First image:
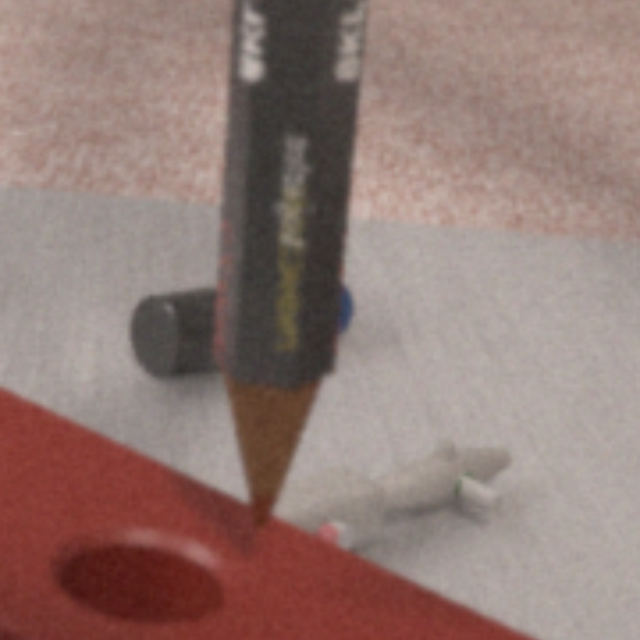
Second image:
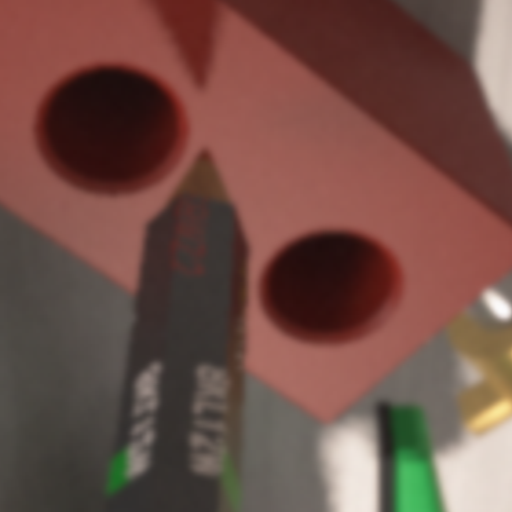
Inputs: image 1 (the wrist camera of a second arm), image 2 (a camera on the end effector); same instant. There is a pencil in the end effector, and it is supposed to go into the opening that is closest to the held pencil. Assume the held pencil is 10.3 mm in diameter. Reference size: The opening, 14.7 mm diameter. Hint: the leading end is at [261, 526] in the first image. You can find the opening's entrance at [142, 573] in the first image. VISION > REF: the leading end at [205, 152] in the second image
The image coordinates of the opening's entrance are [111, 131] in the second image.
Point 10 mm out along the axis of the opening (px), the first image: [155, 472]
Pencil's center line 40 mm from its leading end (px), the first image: [294, 67]
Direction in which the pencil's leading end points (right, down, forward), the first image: [-0.01, 0.92, 0.39]
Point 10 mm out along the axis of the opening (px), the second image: [109, 181]
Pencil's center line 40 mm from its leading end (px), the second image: [182, 407]
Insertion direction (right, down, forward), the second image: [0.01, -0.53, 0.84]
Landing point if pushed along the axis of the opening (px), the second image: [203, 125]
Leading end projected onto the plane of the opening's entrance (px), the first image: [253, 581]
